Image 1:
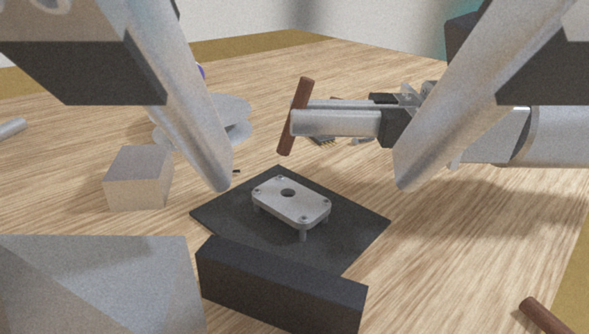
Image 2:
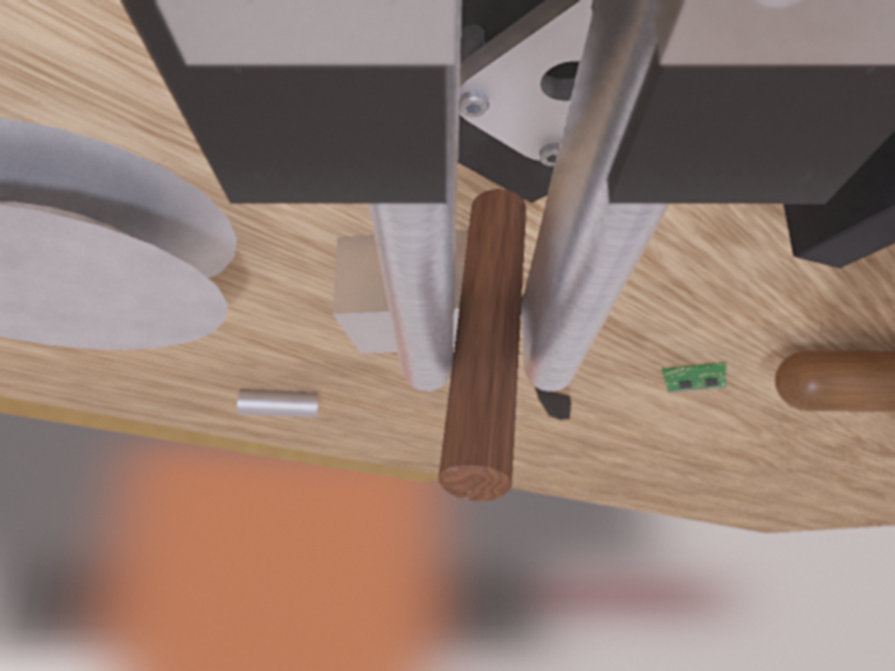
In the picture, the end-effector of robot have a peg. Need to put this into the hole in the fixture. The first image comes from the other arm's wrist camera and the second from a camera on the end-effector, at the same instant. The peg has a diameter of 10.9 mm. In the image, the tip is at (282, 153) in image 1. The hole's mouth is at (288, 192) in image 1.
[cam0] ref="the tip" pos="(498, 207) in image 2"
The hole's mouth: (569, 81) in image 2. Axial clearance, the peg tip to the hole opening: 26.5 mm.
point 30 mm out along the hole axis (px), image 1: (289, 159)
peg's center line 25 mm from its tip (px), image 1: (292, 123)
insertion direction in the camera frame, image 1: [-0.04, 0.85, 0.52]
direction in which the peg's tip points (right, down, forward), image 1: [-0.32, 0.86, 0.40]
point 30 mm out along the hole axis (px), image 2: (579, 211)
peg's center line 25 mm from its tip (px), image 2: (490, 305)
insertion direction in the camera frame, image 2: [0.00, -0.94, 0.35]
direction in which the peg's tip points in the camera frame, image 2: [0.10, -0.79, 0.60]
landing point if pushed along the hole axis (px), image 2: (495, 96)
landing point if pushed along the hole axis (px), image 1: (281, 181)

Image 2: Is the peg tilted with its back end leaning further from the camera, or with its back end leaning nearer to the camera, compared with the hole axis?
nearer

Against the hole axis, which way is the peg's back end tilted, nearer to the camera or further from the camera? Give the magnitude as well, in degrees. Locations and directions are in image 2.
17.5 deg nearer

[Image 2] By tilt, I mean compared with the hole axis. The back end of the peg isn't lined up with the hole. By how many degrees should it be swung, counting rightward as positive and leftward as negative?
+3.5°

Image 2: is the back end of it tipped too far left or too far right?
left

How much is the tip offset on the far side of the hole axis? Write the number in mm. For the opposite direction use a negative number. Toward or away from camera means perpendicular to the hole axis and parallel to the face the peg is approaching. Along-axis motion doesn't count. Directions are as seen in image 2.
2.5

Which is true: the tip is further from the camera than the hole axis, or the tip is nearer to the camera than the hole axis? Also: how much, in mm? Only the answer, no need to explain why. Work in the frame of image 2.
2.5 mm further
